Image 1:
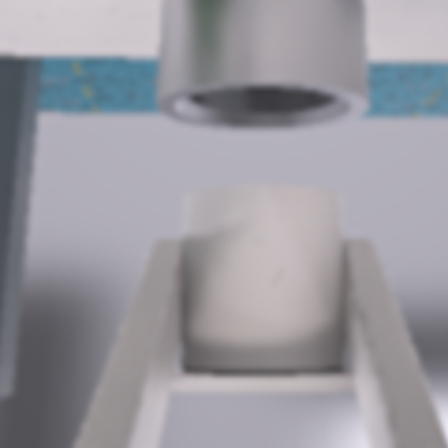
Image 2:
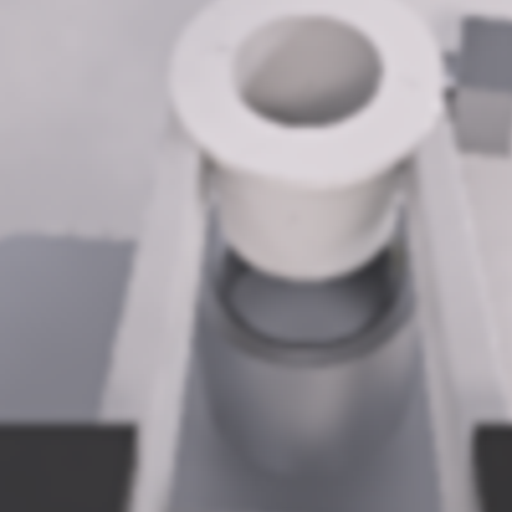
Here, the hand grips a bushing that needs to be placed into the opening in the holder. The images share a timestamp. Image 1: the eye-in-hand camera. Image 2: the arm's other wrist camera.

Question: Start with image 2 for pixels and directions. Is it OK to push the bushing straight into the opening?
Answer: Yes. It's lined up and straight, so slide it straight in.
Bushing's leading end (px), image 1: (263, 197)
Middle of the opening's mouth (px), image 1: (263, 108)
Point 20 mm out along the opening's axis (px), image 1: (263, 230)
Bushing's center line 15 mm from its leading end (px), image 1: (263, 294)
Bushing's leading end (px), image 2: (307, 201)
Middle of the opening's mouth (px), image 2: (307, 260)
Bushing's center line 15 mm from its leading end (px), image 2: (307, 135)
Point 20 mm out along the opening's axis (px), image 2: (307, 179)
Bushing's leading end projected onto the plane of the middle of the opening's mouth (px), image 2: (307, 260)
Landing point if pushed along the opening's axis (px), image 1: (263, 108)
